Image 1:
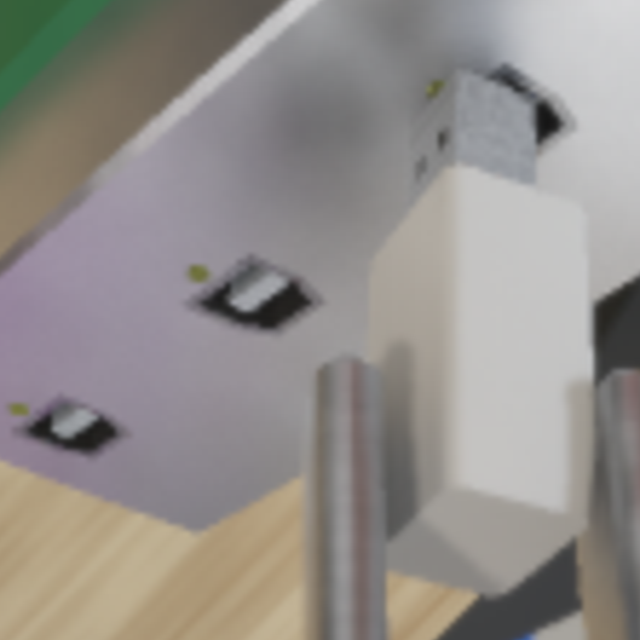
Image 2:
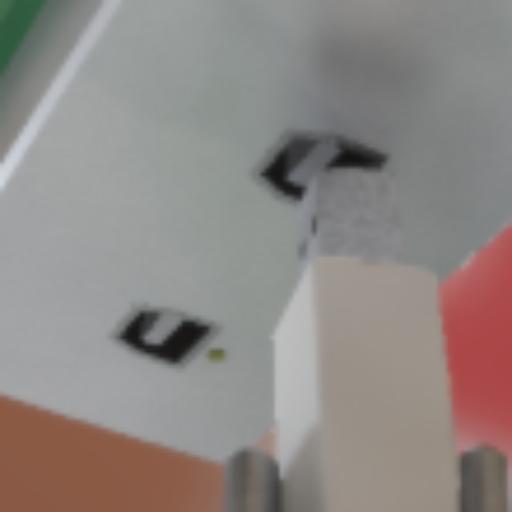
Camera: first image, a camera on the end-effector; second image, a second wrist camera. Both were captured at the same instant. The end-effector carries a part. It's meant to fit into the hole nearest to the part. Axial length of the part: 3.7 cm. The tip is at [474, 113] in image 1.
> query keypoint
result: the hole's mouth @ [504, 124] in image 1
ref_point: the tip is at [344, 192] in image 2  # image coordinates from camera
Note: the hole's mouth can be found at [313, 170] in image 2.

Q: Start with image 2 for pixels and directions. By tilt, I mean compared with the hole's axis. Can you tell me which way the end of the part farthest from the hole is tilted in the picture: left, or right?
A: Right

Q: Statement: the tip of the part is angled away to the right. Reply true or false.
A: false

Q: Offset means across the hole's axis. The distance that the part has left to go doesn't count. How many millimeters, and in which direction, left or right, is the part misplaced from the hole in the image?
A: 3 mm, right

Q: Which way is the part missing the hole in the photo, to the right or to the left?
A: It's missing it to the right.

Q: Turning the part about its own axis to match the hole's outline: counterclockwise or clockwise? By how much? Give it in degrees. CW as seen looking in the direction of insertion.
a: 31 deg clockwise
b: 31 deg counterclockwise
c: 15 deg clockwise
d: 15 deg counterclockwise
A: c

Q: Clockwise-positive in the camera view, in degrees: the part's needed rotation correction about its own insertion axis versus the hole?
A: 15°

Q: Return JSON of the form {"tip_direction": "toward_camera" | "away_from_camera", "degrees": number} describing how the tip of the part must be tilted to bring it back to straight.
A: {"tip_direction": "away_from_camera", "degrees": 2}

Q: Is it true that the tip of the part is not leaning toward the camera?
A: No

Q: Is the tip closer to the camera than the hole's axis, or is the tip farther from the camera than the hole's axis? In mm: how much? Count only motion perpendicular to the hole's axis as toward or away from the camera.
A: 2 mm farther
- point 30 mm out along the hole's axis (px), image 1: [530, 461]
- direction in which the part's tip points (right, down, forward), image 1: [0.01, -0.68, 0.73]
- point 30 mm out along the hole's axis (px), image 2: [309, 463]
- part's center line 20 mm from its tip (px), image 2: [358, 382]
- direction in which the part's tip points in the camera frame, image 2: [-0.05, -0.74, 0.67]
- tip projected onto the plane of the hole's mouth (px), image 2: [344, 185]
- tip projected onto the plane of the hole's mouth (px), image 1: [474, 104]

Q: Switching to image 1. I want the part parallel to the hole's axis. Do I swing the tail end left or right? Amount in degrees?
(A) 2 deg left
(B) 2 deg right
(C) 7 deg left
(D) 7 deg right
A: B

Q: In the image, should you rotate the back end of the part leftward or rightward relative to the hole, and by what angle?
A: Rightward, 2°
